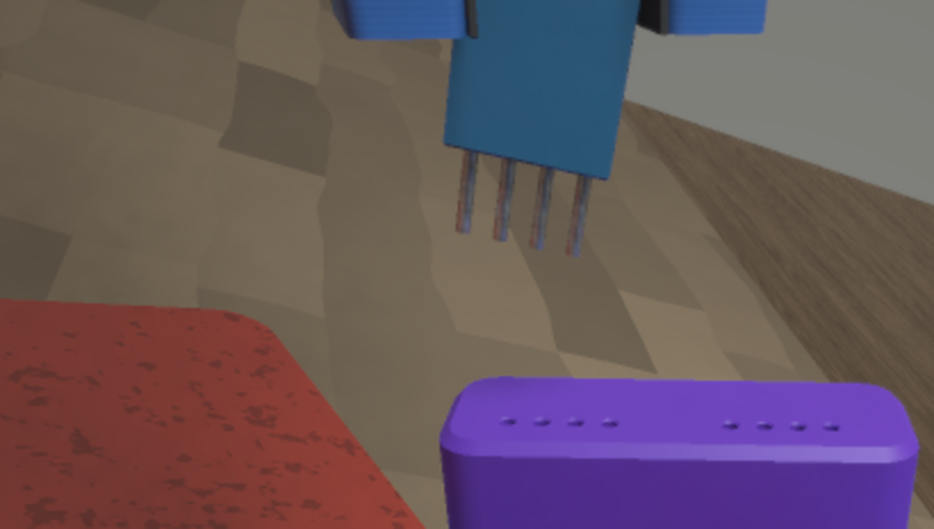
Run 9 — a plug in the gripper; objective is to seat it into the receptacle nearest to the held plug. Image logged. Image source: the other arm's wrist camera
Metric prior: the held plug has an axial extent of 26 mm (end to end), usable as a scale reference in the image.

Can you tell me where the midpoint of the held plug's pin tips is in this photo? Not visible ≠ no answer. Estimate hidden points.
(518, 243)
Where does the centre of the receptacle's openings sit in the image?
(558, 422)
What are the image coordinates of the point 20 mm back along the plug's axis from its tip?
(548, 17)
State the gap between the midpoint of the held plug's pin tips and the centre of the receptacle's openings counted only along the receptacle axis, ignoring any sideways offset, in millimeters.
18 mm
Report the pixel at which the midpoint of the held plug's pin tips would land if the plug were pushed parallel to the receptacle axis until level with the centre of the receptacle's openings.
(528, 416)
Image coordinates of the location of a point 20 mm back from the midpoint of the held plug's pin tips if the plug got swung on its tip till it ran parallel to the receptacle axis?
(503, 11)
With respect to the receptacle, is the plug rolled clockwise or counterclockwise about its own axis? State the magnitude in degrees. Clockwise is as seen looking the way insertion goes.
0°
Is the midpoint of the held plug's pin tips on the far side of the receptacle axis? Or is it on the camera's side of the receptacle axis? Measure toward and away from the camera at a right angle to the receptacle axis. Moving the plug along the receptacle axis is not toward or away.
far side
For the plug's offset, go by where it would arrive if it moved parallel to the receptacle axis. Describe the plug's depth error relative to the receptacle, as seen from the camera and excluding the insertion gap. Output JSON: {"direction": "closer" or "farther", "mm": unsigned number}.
{"direction": "farther", "mm": 2}
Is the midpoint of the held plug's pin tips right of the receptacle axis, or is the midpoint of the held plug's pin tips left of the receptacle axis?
left
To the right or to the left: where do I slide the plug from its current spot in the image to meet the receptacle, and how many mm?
To the right, 3 mm
